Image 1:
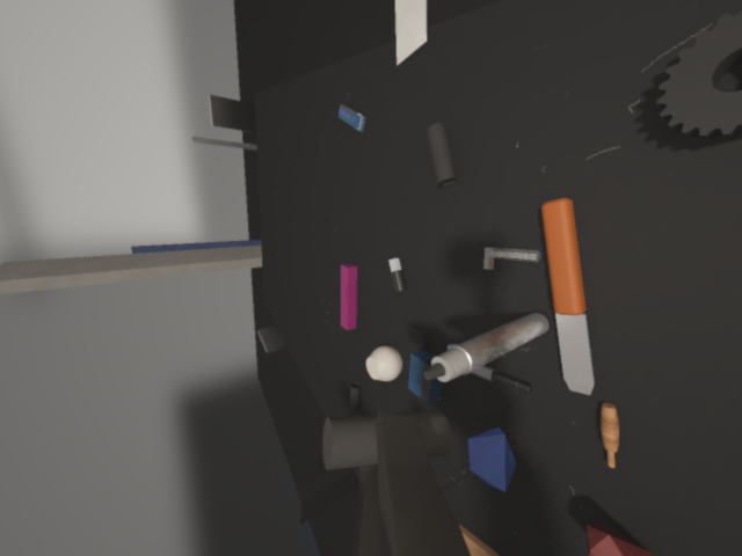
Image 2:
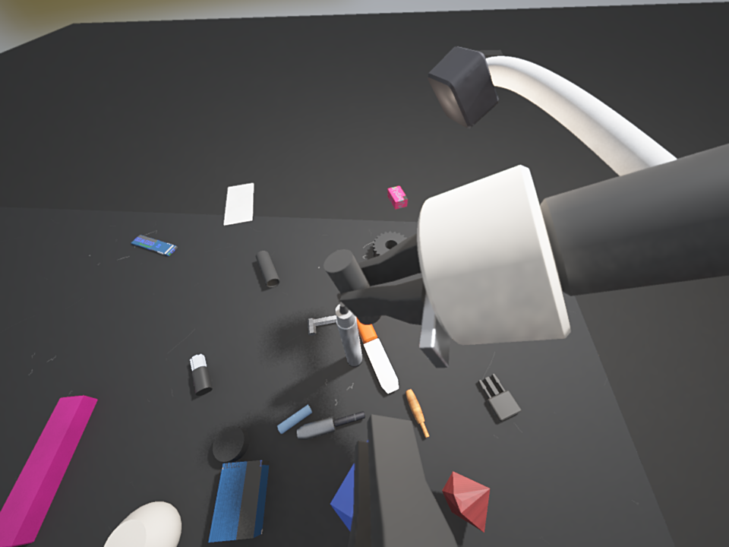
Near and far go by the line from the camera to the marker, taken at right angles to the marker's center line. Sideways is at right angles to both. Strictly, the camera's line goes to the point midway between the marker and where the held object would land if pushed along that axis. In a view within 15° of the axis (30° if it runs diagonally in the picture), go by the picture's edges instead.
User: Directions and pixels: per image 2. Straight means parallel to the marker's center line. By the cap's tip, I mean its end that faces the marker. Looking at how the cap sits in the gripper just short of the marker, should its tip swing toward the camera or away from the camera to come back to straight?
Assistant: Its tip should swing 12° away from the camera.
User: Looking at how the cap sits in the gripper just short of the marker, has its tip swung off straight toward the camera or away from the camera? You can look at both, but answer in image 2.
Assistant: Its tip has swung 12° toward the camera.
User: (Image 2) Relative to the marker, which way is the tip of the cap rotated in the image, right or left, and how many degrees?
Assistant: Right, 16 degrees
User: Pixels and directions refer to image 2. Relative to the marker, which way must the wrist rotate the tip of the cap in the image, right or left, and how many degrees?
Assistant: Left, 16 degrees
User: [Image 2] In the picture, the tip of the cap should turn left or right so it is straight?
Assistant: left
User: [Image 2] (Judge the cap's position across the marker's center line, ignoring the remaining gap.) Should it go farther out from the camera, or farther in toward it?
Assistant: Farther out from the camera, 16.0 mm.
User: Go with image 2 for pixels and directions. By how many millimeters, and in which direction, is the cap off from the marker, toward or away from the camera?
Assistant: 16.0 mm toward the camera
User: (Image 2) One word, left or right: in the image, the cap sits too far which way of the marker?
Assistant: right
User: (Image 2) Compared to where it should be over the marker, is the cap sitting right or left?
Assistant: right
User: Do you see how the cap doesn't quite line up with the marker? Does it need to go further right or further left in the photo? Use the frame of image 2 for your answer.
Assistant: It needs to go further left.
